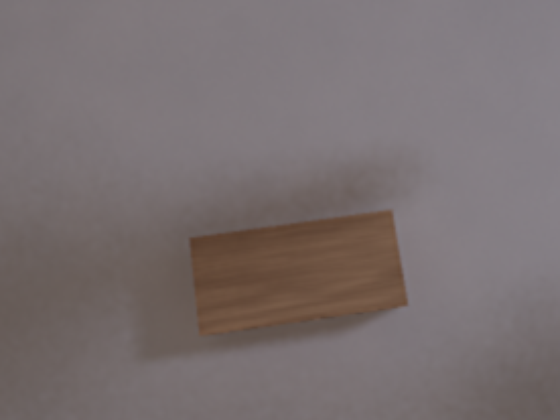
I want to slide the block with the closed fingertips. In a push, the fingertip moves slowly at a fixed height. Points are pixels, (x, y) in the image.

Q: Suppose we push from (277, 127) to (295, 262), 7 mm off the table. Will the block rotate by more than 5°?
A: No.

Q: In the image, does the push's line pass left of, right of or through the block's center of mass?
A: Through it

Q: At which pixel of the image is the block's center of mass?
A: (298, 273)

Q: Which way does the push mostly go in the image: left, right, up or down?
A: down
